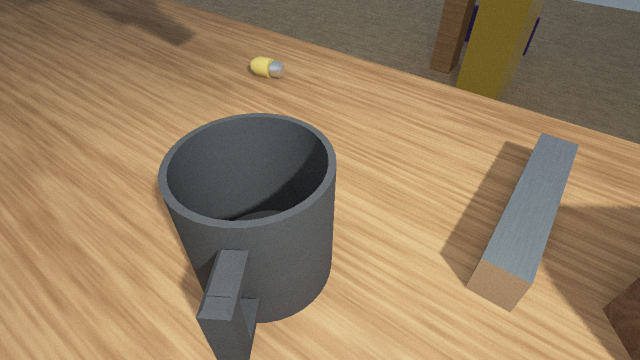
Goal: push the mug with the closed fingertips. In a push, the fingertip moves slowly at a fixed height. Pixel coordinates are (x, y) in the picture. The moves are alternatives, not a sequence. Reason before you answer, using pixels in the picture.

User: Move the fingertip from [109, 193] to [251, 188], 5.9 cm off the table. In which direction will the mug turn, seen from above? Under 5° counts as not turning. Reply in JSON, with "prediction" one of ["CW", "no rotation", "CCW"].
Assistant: Center of mass: [258, 233]
Looking along the push, its line passes 0.5 cm left of the center of mass.
Pushing on the left turns it clockwise.
Answer: {"prediction": "CW"}

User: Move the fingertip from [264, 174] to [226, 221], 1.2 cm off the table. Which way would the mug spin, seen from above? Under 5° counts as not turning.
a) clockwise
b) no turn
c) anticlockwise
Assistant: Center of mass: [258, 233]
Looking along the push, its line passes 3.2 cm right of the center of mass.
Pushing on the right turns it counterclockwise.
Answer: c
